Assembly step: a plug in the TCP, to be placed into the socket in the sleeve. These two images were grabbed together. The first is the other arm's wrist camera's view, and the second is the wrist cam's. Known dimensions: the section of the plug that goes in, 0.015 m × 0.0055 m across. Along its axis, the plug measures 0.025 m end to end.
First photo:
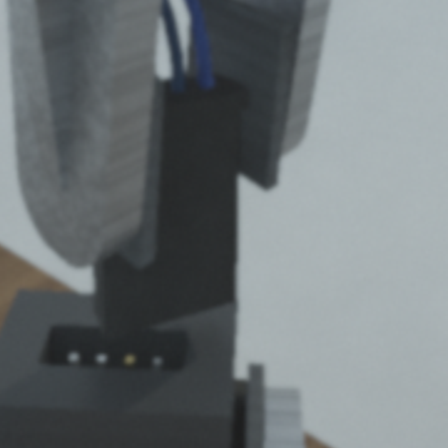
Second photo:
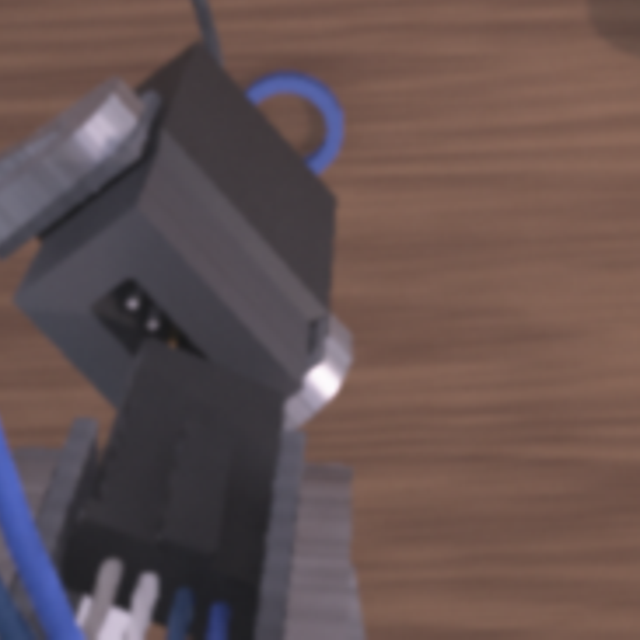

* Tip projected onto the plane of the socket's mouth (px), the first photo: (165, 331)
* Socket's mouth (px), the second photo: (158, 345)
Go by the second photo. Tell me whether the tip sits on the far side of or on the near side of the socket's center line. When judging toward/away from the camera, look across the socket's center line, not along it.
Far side
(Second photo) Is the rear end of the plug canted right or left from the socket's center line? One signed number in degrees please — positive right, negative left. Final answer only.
0
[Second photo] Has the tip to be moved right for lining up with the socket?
No
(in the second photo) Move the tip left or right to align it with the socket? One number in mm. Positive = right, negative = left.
-5.6
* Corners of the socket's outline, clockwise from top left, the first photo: (51, 324), (189, 330), (184, 371), (36, 364)
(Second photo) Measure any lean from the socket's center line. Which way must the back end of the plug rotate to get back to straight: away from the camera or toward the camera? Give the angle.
Away from the camera, 4°
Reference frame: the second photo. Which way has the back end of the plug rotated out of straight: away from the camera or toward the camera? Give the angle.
Toward the camera, 4°
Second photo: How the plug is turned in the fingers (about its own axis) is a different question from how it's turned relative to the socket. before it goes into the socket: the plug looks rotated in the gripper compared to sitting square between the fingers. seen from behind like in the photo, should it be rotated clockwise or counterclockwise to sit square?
counterclockwise
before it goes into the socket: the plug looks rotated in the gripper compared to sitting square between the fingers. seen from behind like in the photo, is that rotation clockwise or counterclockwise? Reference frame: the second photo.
clockwise
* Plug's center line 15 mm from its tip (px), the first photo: (165, 180)
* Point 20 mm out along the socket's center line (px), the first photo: (117, 182)
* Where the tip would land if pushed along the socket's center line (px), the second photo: (211, 365)
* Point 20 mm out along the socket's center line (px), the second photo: (113, 500)
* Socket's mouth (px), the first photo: (115, 347)
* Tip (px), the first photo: (166, 306)
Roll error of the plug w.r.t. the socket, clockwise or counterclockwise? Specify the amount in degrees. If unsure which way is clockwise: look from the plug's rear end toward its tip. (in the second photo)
Counterclockwise, 26°
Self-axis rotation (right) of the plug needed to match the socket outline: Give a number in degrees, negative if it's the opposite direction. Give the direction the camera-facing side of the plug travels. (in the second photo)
26
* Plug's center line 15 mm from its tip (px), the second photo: (185, 496)
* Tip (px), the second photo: (206, 387)
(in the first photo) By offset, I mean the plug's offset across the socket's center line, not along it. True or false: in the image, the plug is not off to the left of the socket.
True
